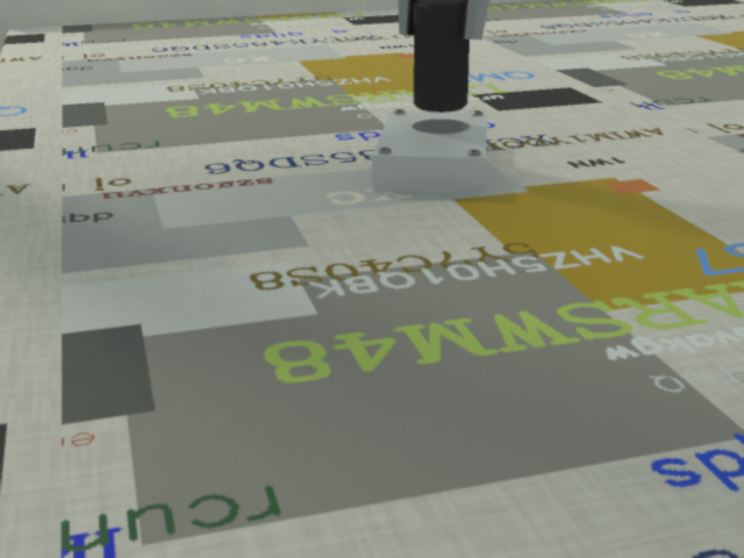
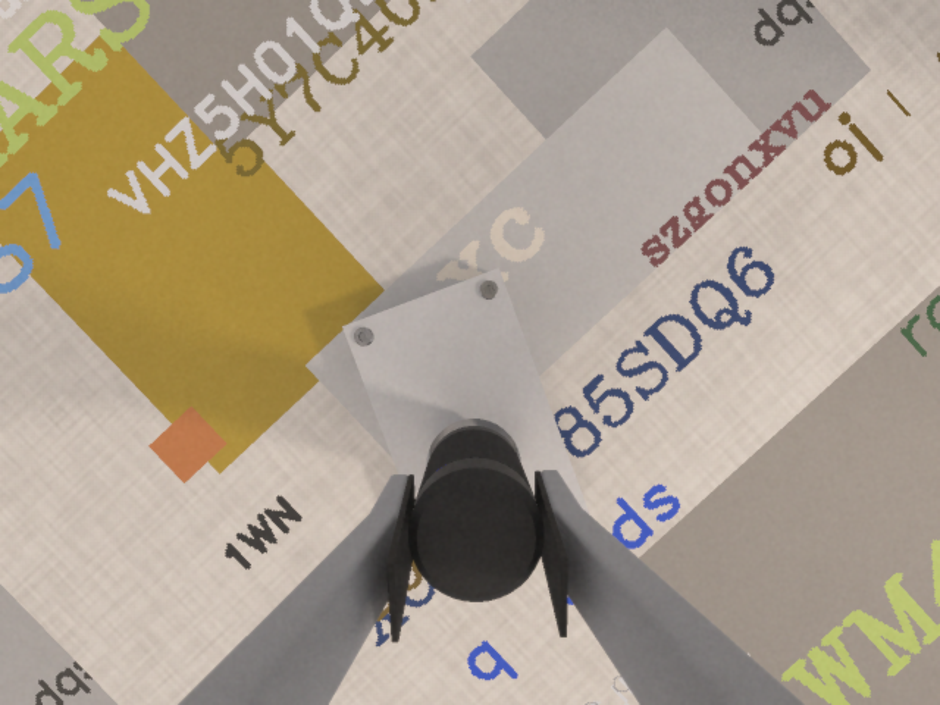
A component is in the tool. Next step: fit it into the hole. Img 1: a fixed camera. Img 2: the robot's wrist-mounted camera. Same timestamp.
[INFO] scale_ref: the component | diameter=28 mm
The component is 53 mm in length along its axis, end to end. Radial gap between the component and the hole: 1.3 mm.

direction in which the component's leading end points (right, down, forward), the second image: [0.00, -0.03, 1.00]
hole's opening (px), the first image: (441, 126)
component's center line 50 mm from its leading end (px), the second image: (476, 532)
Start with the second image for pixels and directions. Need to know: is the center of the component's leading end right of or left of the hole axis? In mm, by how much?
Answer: 0.0 mm
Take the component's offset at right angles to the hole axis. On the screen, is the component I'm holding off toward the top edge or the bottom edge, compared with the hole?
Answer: top
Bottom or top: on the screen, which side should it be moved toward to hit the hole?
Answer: bottom
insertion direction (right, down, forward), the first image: [0.01, 0.92, 0.39]
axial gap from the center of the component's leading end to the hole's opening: 10.4 mm
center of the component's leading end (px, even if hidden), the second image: (474, 470)
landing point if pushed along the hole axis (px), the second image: (473, 462)
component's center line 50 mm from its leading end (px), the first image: (442, 7)
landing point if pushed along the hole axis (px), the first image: (440, 126)
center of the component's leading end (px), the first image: (440, 106)
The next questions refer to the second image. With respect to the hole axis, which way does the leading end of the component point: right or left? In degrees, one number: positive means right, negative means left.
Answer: 0
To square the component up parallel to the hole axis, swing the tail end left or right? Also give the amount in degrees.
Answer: 0°
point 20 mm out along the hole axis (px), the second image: (474, 483)
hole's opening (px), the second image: (473, 465)
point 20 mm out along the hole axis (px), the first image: (441, 88)
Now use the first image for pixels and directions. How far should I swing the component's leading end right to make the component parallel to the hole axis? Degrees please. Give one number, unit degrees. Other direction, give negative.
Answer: 0
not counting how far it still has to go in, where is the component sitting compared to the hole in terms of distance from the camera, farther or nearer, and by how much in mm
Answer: nearer, 1.0 mm
